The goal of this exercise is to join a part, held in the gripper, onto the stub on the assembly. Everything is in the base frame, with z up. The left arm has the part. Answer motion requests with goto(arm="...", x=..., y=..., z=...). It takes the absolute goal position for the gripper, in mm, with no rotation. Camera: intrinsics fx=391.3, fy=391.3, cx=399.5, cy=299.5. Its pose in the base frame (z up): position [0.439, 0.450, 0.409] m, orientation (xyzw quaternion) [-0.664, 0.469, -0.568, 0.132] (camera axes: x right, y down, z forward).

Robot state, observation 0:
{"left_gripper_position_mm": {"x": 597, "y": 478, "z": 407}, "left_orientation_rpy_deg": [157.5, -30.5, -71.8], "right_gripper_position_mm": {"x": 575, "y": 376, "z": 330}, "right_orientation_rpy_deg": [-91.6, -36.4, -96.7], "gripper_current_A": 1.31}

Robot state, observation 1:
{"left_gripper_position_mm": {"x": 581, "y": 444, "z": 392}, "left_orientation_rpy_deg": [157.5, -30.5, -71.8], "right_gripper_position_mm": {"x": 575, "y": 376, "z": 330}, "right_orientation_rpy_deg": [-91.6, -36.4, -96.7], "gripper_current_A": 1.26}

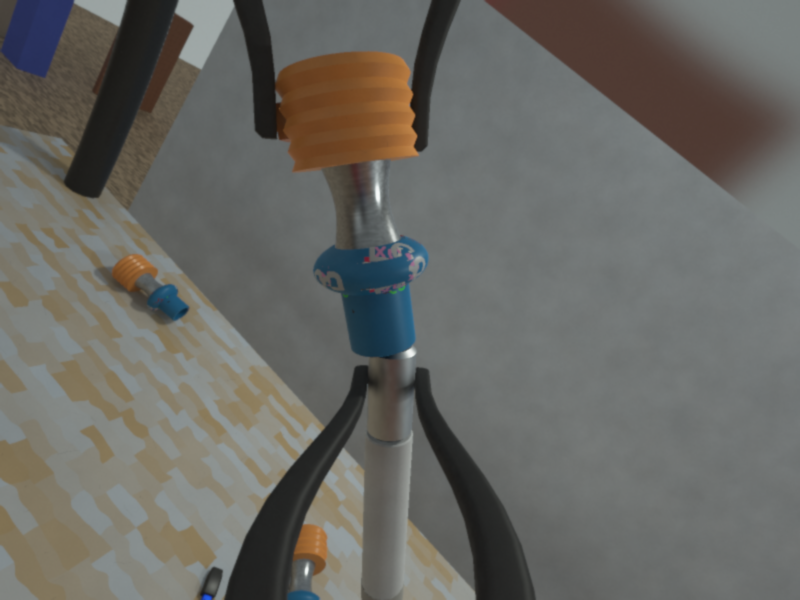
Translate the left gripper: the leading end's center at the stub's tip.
goto(arm="left", x=584, y=439, z=392)
